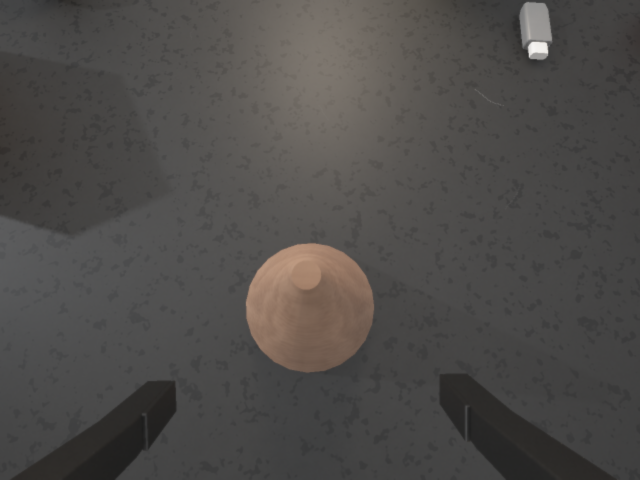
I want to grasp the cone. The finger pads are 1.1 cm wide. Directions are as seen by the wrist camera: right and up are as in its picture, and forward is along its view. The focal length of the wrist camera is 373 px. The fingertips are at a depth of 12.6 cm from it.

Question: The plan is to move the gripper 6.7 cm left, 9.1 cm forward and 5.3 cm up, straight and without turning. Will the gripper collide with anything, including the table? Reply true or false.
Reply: true

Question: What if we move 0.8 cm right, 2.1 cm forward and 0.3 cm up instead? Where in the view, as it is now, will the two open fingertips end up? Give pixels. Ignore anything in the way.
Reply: [217, 365] and [442, 360]

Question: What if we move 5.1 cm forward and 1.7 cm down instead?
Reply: [217, 387] and [405, 382]

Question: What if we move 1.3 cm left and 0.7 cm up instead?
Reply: [137, 374] and [400, 368]
